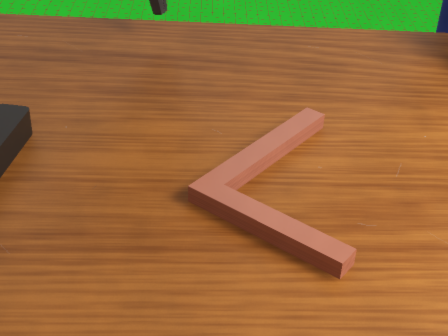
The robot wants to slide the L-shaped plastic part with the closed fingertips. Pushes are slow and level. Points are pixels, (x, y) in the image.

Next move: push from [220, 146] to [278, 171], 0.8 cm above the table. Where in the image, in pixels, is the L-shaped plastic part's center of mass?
[268, 182]

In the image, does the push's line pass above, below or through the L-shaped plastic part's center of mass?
Above it

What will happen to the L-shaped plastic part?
It slides, and turns clockwise by about 10° (seen from above).
